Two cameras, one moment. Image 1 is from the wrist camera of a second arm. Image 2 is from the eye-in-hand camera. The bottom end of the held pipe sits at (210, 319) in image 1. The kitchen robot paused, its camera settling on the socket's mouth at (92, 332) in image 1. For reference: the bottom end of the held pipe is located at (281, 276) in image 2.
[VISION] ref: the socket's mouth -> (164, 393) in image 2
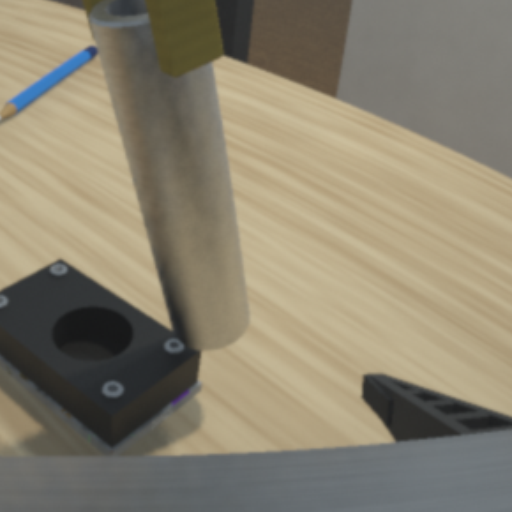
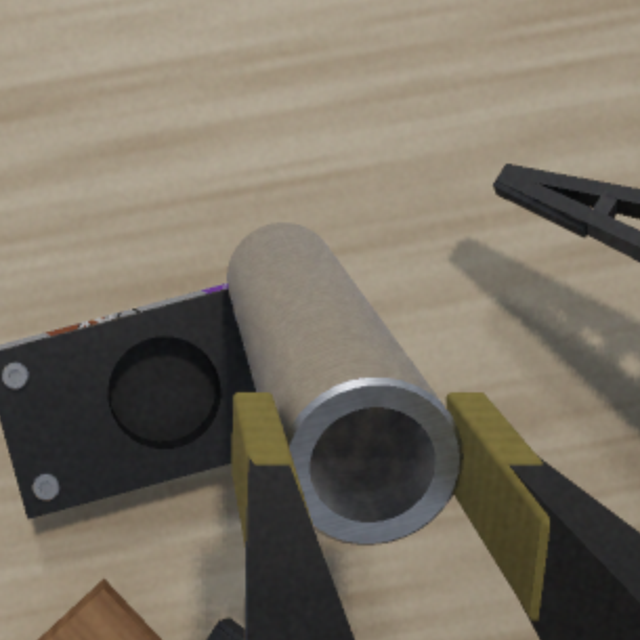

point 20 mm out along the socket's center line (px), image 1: (91, 274)
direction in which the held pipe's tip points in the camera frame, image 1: [0.21, 0.71, 0.68]
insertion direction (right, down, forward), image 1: [-0.04, 0.80, 0.61]
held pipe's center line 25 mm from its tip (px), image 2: (299, 313)
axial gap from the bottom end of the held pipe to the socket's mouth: 11.5 mm
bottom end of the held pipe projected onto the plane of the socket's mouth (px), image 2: (272, 276)
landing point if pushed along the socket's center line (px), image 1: (205, 351)

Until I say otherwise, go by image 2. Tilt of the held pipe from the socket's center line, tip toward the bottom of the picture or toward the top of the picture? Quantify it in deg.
up, 15°

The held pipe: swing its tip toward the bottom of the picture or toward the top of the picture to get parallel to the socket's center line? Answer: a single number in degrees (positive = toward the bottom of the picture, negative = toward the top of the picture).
+15

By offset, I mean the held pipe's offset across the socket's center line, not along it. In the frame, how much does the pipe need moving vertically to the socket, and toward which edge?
23.4 mm, toward the bottom edge

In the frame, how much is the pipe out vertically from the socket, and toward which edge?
23.4 mm, toward the top edge

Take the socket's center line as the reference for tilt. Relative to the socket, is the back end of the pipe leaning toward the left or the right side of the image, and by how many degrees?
Toward the left side, 2 degrees
